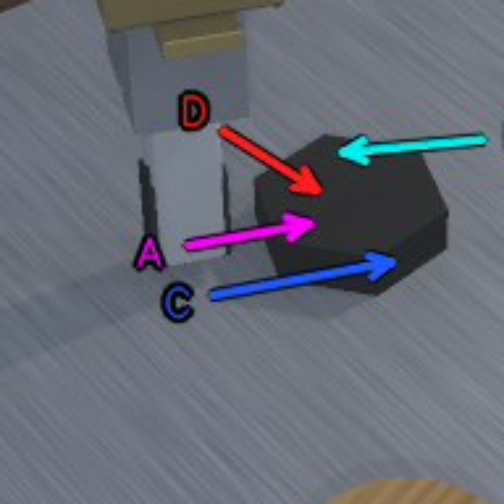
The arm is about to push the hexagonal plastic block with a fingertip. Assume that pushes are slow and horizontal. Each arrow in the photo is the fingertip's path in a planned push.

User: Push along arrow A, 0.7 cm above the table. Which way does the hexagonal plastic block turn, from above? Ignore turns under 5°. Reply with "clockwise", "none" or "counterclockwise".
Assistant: none
